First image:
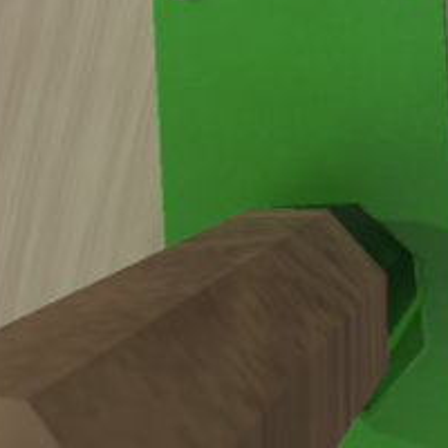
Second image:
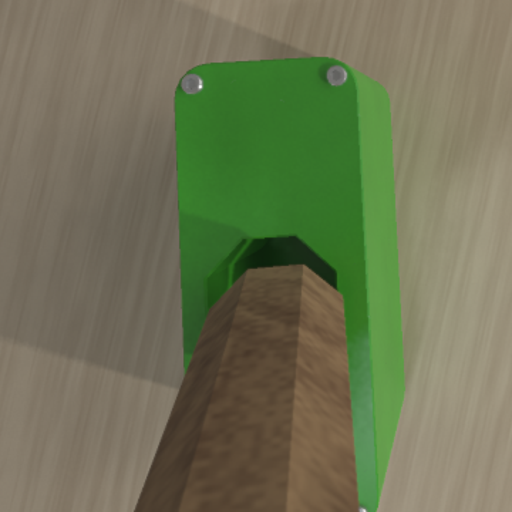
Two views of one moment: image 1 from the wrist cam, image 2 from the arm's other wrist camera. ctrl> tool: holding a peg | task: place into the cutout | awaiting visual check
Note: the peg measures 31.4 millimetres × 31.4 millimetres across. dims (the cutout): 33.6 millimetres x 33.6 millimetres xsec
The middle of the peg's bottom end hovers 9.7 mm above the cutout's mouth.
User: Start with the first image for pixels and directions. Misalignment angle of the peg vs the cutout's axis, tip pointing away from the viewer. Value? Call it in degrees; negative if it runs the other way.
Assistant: +9

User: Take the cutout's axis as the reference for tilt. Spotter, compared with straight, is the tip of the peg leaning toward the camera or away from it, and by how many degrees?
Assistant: Away from the camera, 9°

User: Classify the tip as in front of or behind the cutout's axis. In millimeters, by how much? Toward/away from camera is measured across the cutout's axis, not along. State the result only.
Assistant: in front, 3 mm

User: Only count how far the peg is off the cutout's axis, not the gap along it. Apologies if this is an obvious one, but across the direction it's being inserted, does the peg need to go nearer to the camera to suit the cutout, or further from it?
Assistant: further

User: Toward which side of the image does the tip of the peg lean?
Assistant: Right

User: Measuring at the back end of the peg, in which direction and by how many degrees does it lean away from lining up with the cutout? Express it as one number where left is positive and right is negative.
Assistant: +14°

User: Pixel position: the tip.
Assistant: (287,316)

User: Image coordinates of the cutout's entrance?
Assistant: (321,311)

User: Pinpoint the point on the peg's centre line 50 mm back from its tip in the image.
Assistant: (157,433)

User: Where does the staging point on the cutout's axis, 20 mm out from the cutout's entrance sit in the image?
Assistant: (316,373)

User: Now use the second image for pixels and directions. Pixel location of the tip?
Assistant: (278,327)

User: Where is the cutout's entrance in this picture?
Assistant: (271,302)

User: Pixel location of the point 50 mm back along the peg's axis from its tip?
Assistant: (260,465)

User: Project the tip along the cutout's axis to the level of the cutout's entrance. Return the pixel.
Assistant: (289,316)

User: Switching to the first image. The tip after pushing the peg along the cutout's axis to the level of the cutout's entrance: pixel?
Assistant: (291,289)

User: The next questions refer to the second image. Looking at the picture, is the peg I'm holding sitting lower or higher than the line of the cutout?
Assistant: lower

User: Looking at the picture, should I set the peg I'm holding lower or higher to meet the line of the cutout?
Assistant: higher
